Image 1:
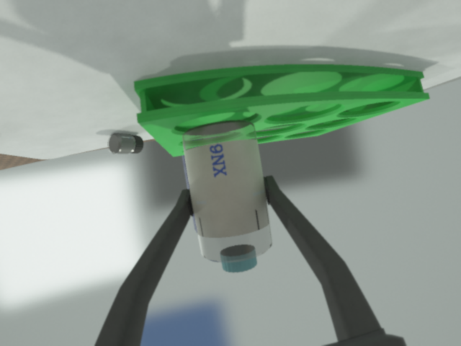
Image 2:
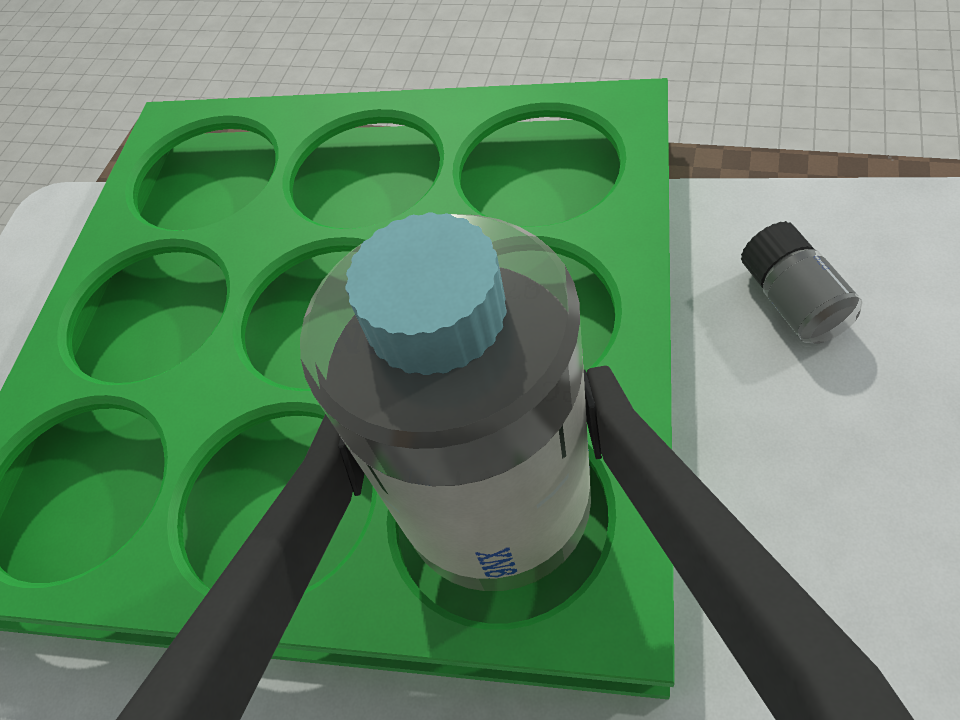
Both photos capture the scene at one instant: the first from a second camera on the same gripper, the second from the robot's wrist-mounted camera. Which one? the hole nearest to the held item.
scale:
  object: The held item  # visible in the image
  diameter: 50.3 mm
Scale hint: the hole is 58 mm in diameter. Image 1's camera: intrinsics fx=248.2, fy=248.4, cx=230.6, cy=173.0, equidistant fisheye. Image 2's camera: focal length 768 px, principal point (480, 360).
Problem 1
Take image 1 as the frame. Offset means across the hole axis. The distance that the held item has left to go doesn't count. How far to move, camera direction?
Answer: 2.6 mm toward the camera.

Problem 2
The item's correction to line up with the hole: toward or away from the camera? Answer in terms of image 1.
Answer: Toward
